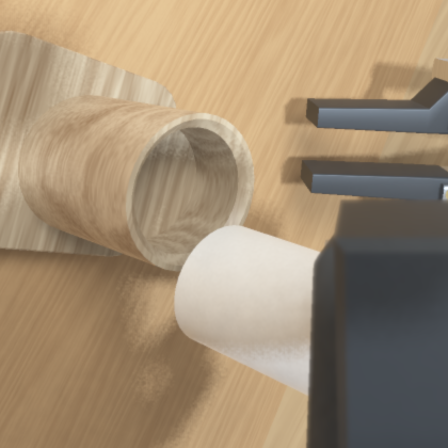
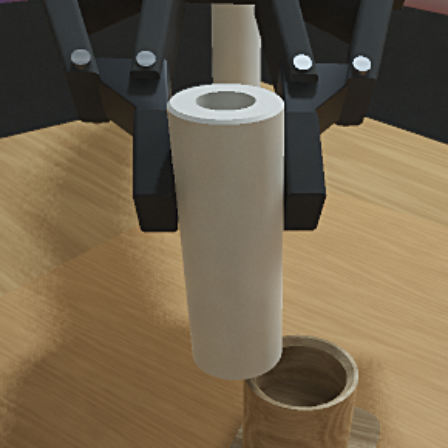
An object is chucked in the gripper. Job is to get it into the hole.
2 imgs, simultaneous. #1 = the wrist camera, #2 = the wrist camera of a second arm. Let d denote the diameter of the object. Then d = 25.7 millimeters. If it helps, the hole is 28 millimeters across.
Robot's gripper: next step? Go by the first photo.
Shift the object 17 mm toward the top of the picture and 9 mm nearer to the camera. Then push it straight in.
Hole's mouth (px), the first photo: (196, 192)
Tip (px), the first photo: (222, 283)
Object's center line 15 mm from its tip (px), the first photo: (274, 304)
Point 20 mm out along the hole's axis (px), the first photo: (264, 210)
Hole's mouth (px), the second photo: (301, 369)
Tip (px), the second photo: (237, 350)
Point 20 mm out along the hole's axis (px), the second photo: (305, 315)
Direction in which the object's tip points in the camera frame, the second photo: [-0.02, 0.78, 0.62]
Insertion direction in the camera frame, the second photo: [-0.05, 0.79, 0.61]
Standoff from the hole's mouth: 7 mm
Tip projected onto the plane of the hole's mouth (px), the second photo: (237, 369)
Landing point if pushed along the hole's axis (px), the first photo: (199, 274)
